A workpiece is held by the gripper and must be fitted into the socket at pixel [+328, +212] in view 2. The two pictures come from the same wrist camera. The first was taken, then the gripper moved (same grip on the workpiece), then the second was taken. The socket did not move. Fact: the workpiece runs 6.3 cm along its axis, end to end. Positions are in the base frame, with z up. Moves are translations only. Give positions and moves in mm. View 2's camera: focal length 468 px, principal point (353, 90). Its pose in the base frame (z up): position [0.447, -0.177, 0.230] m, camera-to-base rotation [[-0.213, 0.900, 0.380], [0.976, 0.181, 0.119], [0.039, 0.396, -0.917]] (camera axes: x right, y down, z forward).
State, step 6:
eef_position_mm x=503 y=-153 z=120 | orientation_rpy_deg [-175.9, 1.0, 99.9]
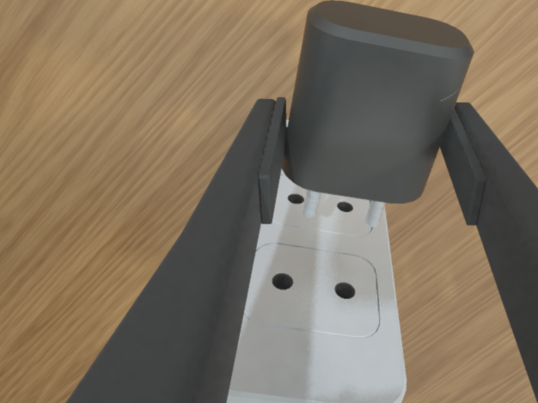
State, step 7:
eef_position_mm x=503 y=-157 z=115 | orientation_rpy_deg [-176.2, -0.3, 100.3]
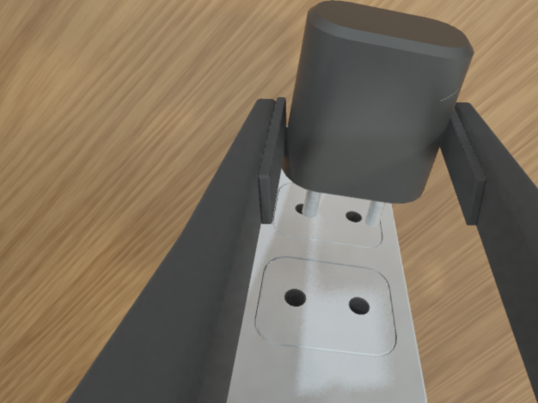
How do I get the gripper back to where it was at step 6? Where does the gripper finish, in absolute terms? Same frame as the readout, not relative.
x=503 y=-153 z=120

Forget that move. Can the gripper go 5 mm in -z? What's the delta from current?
x=0 y=0 z=-5
